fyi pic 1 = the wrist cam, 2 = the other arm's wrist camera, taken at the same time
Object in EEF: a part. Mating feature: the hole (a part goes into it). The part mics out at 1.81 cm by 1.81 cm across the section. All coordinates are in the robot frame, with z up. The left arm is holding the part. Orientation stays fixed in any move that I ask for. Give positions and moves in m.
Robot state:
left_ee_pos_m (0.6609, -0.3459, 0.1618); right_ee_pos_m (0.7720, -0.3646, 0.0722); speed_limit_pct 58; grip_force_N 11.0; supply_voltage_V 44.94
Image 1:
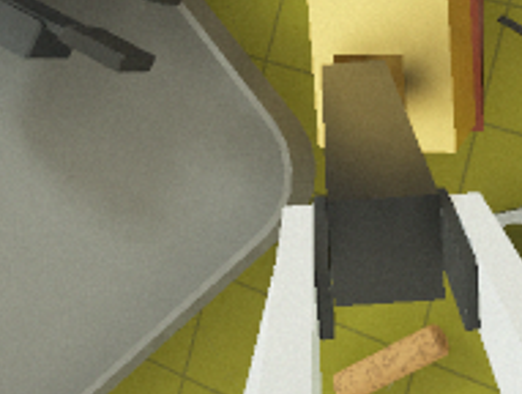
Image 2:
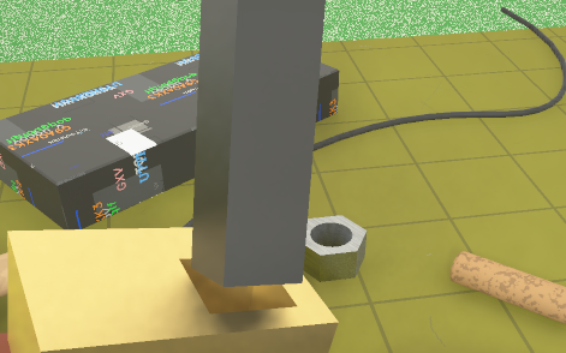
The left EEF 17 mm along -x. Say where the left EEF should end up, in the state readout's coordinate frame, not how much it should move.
(0.6439, -0.3459, 0.1618)
